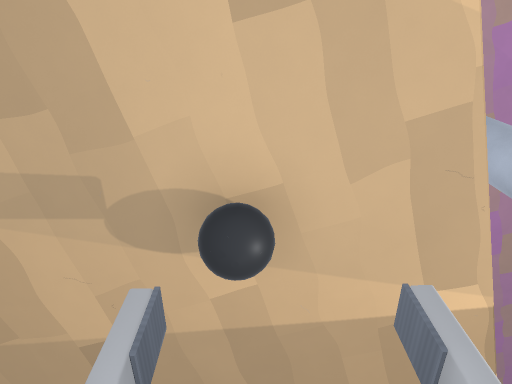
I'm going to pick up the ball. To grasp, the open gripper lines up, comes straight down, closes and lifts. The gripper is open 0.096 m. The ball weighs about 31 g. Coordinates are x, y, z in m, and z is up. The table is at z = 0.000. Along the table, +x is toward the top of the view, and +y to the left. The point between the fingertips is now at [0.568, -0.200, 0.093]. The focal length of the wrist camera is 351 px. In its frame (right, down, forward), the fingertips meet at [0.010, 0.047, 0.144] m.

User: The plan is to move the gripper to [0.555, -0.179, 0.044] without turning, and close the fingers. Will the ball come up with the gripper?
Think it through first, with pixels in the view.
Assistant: Open fingertips: [149, 262] and [322, 260]
Their height above the table: 0.044 m
Way in: clear.
The fingers overlap it by 0.003 m from their tips.
They meet a corner or a slope.
That's too steep for friction to hold.
Answer: No

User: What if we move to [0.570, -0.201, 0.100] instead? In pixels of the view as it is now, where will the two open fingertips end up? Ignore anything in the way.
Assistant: [162, 316] and [409, 313]

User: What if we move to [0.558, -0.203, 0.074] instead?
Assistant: [182, 295] and [386, 293]
